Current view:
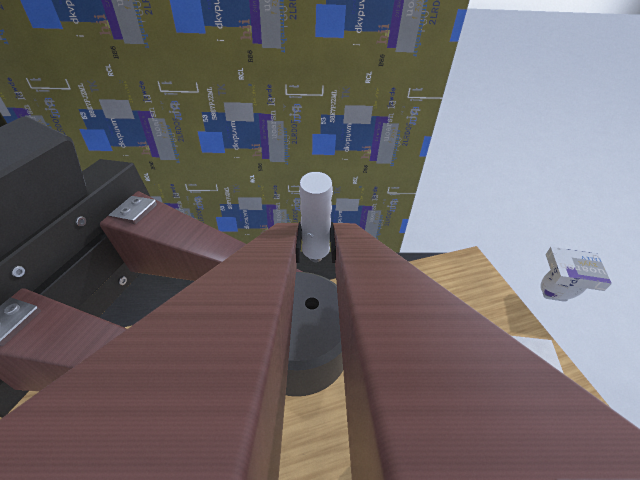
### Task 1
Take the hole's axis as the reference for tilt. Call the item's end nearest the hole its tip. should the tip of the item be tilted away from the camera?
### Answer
no
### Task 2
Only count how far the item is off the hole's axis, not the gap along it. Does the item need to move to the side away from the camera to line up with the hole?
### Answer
No
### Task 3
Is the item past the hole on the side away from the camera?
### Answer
Yes
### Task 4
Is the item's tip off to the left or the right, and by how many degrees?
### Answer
The right, 2°
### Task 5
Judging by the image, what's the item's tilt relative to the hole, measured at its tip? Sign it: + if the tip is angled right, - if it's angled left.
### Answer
2°
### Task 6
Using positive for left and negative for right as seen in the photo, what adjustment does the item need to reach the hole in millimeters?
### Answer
+1 mm
